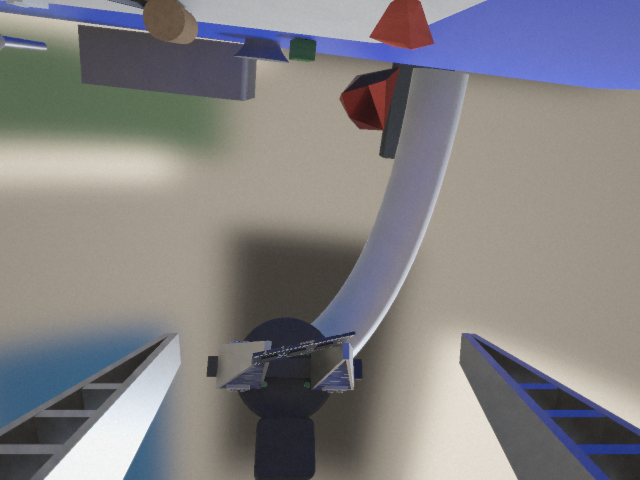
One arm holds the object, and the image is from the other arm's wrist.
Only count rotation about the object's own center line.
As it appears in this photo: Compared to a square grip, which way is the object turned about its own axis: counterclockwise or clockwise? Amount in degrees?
Counterclockwise, 13 degrees
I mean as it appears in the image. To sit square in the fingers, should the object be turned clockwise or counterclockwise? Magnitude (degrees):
Clockwise, 13 degrees
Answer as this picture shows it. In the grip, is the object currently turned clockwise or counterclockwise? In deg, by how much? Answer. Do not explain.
Counterclockwise, 13 degrees
